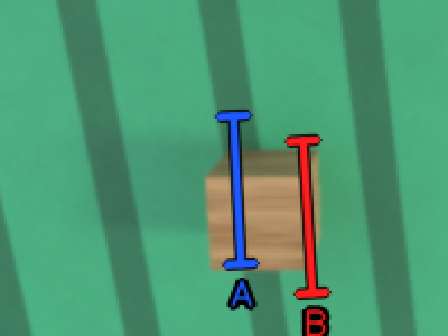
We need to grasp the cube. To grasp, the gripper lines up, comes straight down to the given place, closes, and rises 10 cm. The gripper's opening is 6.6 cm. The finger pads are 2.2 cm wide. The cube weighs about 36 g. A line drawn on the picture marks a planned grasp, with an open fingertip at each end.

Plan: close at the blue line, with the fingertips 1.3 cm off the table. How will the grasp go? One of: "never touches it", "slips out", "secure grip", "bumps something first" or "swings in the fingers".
secure grip
